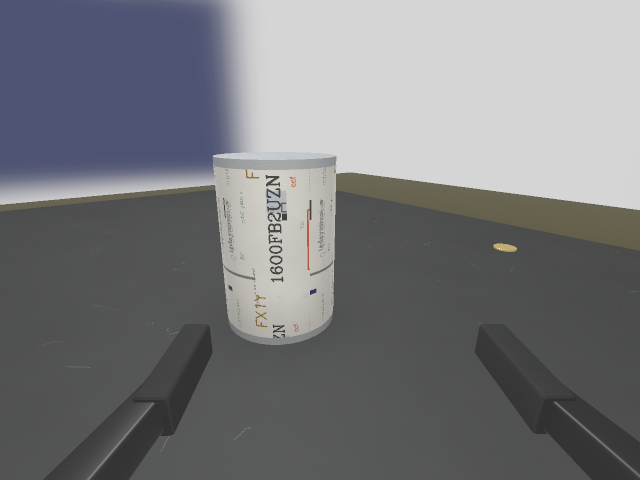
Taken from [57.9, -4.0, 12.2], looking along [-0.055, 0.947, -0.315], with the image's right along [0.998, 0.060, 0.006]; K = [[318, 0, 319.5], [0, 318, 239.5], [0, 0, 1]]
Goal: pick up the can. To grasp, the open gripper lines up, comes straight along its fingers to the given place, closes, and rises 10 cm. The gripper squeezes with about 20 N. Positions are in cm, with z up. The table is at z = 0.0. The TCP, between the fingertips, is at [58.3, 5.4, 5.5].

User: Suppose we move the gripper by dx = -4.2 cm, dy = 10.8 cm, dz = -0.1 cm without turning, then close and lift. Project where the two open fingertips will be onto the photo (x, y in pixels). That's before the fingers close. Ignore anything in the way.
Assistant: [212, 239] and [348, 240]

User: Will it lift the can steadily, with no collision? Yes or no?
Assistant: Yes
